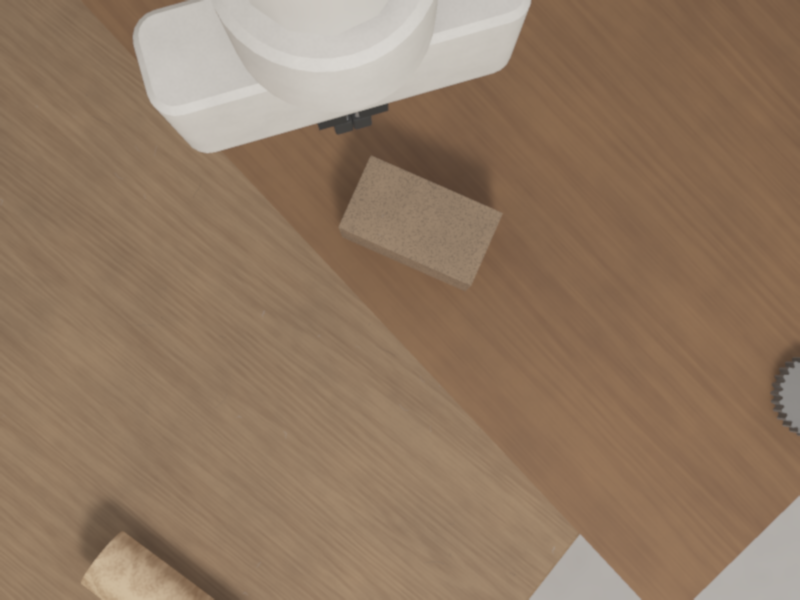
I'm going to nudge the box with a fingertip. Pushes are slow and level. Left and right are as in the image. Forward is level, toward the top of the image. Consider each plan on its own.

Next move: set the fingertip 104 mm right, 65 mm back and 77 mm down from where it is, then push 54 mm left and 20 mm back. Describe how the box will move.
It slides, and turns clockwise by about 30° (seen from above).

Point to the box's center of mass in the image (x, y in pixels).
[419, 225]

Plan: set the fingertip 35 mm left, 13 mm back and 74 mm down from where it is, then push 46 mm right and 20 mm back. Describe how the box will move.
It slides along with almost no turn.

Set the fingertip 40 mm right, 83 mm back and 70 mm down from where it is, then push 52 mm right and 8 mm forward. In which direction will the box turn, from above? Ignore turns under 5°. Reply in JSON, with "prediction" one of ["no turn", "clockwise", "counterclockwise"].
{"prediction": "counterclockwise"}

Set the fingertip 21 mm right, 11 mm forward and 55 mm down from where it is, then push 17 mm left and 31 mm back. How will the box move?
It slides, and turns counterclockwise by about 20° (seen from above).
